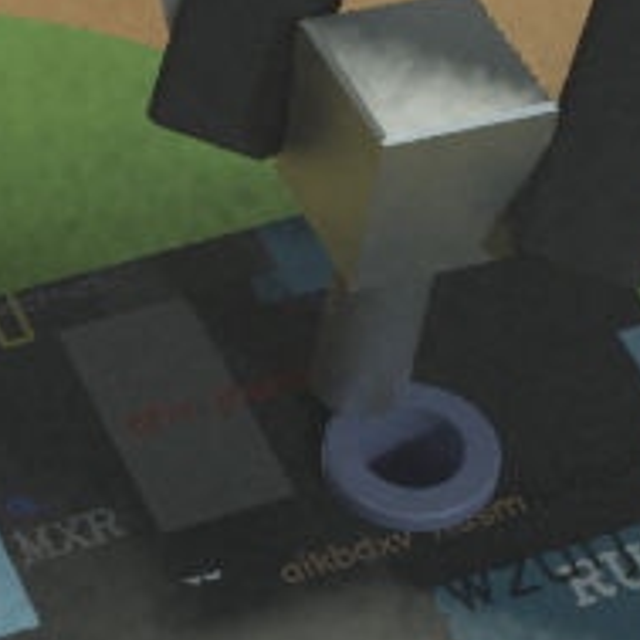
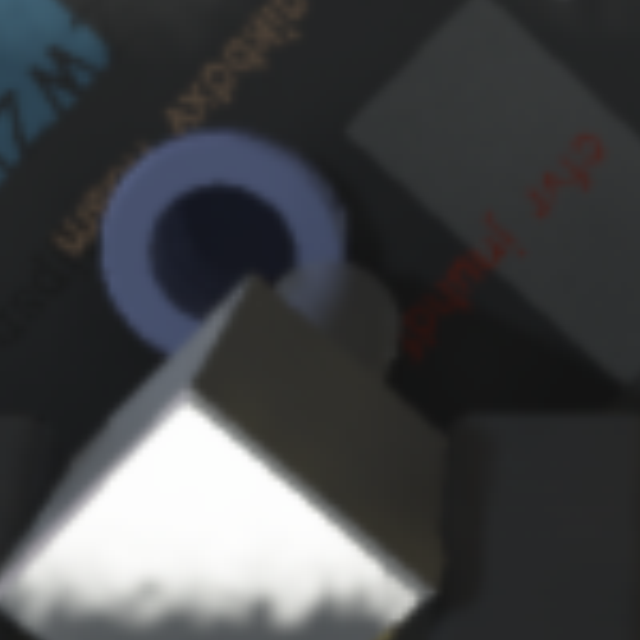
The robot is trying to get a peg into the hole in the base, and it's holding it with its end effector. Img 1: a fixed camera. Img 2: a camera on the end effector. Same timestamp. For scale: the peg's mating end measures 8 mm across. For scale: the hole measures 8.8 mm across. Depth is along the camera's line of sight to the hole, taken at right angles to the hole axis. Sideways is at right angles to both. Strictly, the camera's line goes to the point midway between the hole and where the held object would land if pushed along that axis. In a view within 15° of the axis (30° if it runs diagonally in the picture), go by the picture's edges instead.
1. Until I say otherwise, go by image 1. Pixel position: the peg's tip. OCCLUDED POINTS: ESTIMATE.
(358, 383)

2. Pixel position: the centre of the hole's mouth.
(412, 446)

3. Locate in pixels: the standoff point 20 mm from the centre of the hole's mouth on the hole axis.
(441, 279)

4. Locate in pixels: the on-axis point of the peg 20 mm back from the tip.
(397, 204)

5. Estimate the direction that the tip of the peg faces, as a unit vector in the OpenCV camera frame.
[-0.09, 0.68, 0.73]

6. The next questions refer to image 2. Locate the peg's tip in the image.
(332, 323)

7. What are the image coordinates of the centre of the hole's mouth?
(223, 256)

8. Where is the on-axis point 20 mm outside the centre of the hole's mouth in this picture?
(151, 360)

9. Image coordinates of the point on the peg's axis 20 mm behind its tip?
(268, 465)

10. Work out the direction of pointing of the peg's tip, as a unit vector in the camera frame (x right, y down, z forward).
[0.00, -0.36, 0.93]

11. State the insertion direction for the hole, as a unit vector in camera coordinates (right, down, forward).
[-0.03, -0.29, 0.96]

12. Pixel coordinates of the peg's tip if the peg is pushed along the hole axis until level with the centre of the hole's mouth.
(333, 321)

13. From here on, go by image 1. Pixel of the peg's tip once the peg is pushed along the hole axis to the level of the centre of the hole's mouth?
(357, 387)

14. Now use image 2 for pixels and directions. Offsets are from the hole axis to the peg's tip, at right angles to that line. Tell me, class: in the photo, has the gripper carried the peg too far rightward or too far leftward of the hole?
It has carried it too far rightward.

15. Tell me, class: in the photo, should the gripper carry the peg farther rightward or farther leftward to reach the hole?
It should carry it farther leftward.

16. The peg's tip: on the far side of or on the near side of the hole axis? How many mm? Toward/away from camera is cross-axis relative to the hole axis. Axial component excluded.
0 mm

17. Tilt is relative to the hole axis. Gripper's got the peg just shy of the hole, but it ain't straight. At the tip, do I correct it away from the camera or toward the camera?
Away

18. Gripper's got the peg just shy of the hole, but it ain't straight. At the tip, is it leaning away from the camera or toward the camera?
Toward
